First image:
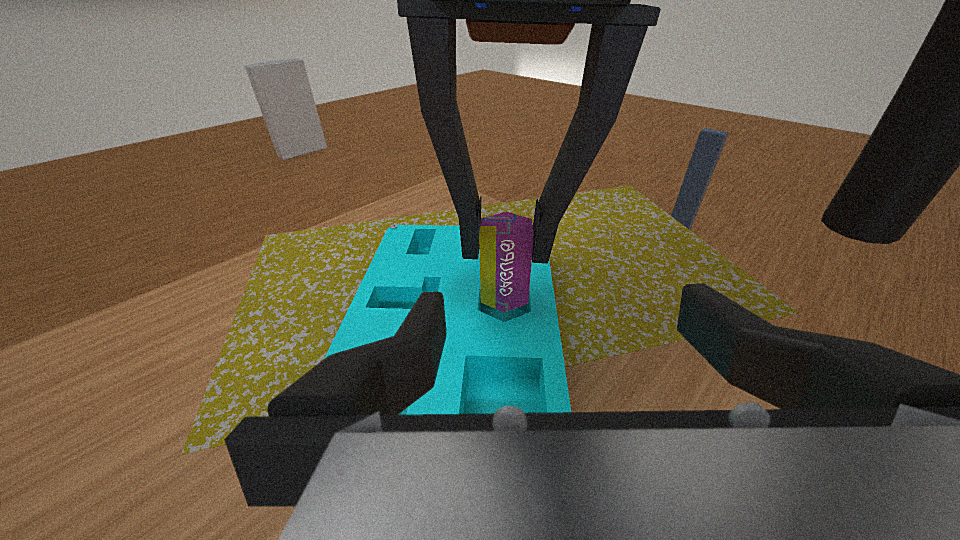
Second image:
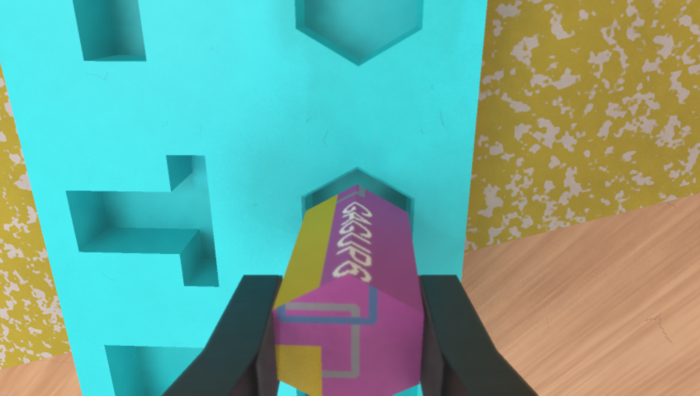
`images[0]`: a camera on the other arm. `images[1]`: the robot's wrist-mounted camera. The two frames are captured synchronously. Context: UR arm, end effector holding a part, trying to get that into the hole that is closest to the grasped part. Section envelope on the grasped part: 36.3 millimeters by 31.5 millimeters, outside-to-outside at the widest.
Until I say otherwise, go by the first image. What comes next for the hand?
It's lined up and straight, so slide it straight in.
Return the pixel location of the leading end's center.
(504,293)
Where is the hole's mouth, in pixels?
(504,300)
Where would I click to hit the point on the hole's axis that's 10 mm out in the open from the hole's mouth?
(504,289)
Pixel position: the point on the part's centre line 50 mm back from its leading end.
(506,232)
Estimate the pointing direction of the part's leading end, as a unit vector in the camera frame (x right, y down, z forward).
[0.02, 0.79, 0.62]
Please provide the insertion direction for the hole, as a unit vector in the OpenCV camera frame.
[0.02, 0.79, 0.62]
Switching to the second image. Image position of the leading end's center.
(356,238)
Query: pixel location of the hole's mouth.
(357,227)
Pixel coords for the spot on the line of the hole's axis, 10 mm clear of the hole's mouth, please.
(356,240)
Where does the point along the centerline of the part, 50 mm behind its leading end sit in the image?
(348,336)
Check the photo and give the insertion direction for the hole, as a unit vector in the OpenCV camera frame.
[0.05, -0.36, 0.93]
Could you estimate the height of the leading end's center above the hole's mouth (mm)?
7 mm
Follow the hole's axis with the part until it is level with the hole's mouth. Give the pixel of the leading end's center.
(357,229)
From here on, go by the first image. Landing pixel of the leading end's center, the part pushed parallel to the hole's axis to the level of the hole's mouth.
(504,301)
